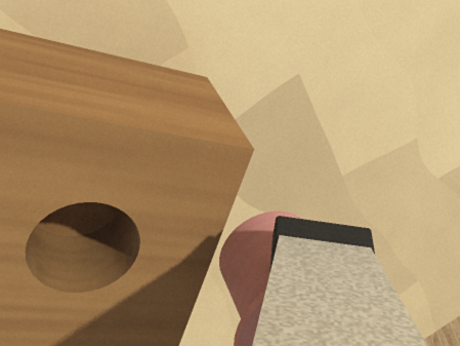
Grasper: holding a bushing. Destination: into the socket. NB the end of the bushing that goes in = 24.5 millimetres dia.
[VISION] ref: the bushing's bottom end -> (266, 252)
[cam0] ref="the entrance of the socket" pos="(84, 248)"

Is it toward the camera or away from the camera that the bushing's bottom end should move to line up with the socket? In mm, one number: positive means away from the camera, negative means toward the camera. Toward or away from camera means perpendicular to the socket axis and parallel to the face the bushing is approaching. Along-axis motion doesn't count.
-16
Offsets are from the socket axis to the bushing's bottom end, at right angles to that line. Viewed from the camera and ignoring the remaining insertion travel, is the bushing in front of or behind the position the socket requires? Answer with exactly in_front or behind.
behind
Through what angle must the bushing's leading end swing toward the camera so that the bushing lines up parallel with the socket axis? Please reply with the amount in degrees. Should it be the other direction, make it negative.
0
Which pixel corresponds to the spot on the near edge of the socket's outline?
(64, 206)
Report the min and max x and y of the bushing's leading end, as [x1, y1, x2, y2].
[219, 211, 312, 292]
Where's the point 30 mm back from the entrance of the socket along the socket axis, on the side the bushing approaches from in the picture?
(100, 340)
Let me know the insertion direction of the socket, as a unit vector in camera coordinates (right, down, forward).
[-0.37, -0.46, 0.81]
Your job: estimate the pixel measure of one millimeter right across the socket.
4.6
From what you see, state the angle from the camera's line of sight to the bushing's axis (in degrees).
42 deg
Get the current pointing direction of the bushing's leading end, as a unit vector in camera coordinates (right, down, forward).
[-0.37, -0.46, 0.81]
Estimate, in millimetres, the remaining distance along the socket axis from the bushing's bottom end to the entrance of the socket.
6 mm
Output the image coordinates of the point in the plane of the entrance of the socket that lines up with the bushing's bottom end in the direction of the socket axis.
(259, 239)
